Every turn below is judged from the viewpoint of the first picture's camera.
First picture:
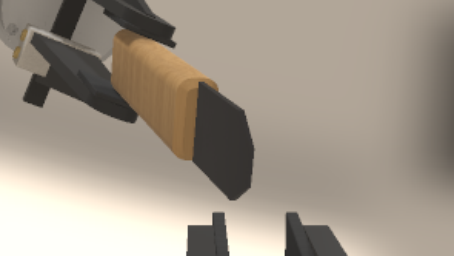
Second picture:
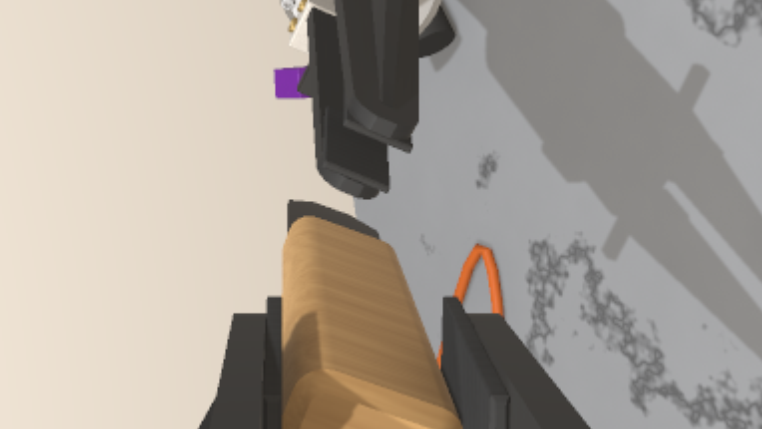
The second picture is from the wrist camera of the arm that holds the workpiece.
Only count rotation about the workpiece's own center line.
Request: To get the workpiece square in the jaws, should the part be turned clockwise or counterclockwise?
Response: clockwise

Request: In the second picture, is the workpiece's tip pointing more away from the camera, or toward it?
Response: away
